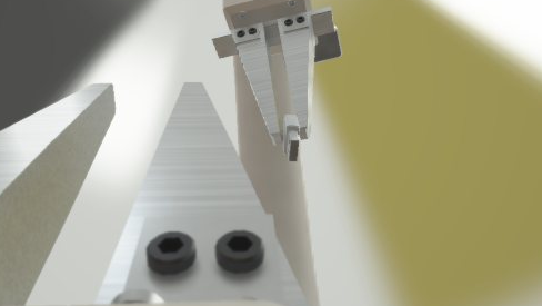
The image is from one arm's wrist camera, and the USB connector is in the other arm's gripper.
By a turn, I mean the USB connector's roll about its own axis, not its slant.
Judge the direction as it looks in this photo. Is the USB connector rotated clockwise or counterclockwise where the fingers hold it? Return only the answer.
clockwise
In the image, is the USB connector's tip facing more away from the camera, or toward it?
toward
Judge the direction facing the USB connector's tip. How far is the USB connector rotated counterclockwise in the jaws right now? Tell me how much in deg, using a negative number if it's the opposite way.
-18
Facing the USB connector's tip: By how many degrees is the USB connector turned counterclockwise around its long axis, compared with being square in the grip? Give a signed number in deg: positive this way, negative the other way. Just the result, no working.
-18
